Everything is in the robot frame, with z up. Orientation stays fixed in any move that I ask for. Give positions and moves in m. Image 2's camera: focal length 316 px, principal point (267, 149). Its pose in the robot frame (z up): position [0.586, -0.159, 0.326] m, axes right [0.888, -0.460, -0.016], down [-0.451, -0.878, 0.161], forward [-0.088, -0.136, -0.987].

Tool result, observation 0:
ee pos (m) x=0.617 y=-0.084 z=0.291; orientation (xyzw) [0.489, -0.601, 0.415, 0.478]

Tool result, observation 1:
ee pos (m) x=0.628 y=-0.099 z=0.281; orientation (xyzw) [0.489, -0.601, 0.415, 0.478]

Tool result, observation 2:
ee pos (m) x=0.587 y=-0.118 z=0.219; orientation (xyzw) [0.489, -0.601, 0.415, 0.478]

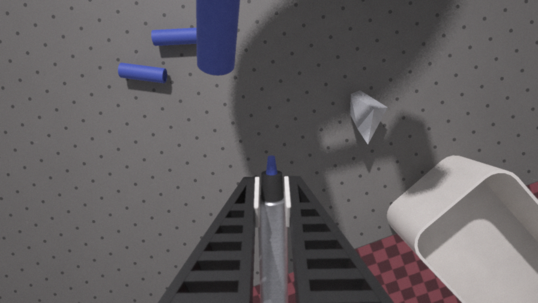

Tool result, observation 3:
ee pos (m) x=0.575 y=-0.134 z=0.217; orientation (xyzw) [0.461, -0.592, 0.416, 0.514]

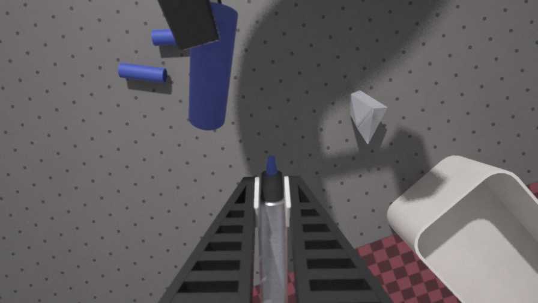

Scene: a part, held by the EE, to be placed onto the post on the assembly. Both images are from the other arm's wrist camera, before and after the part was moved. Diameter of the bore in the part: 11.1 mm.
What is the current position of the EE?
x=0.575 y=-0.134 z=0.217
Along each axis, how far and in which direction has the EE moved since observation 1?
x=-0.053 y=-0.035 z=-0.064
